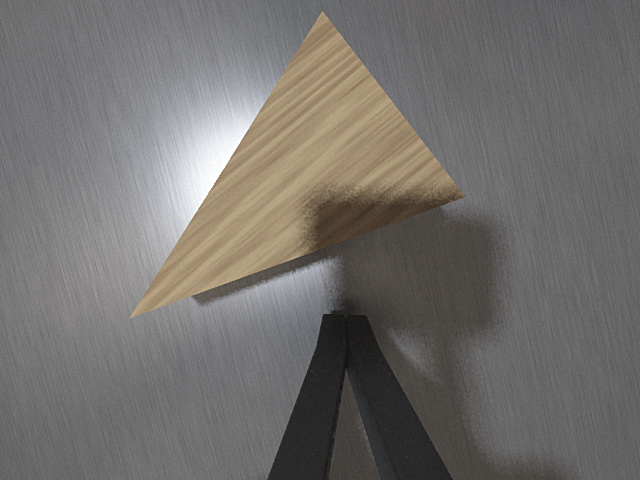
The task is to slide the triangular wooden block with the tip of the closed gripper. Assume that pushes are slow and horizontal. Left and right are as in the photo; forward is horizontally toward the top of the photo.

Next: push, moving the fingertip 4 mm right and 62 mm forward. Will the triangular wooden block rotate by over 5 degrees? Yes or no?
Yes
